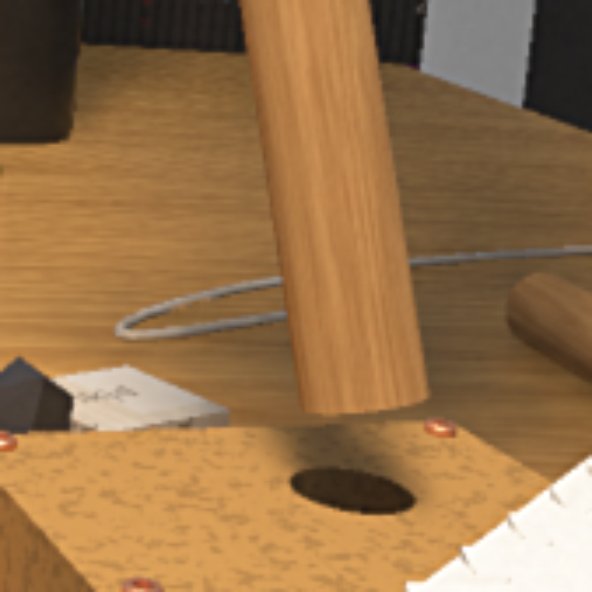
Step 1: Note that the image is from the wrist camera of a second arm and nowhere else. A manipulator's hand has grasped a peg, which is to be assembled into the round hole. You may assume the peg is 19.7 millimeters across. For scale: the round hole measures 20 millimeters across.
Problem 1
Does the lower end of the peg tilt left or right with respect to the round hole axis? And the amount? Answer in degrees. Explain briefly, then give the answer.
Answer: Lower end at [364, 402]
50 mm back along its center line: [316, 83]
If it were straight, that would be at [400, 84]
The difference has a component of 84.9 px left
At about 6.63 px/mm, that's 84.9 / 6.63 = 12.8 mm
Its rear end leans asin(12.8 / 50) = 15° that way, so its lower end points right
Answer: right, 15 degrees
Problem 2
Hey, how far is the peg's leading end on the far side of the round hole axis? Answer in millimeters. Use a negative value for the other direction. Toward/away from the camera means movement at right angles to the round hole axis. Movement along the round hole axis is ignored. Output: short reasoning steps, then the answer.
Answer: Lower end at [364, 402], round hole at [352, 490]
Gap along the axis ≈ 16.5 mm
Pushed straight in, it lands at [353, 504]
Its miss has a component of 13.0 px towards the camera
Scale that way ≈ 2.17 px/mm
Offset = 13.0 / 2.17 = 6.0 mm
Answer: -6.0
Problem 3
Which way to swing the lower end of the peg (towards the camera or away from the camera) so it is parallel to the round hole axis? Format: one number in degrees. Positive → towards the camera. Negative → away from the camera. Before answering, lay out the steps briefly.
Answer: If it were straight, the peg would be seen about 73° from end-on
It's seen about 81° from end-on
Its rear end leans 81 - 73 = 8° away from the camera, so its lower end points towards the camera
Answer: -8
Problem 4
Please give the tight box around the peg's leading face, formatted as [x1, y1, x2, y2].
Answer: [301, 390, 429, 414]
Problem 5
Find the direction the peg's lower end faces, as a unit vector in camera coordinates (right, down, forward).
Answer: [0.14, 0.99, -0.08]
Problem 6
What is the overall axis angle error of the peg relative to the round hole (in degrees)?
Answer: 17 degrees
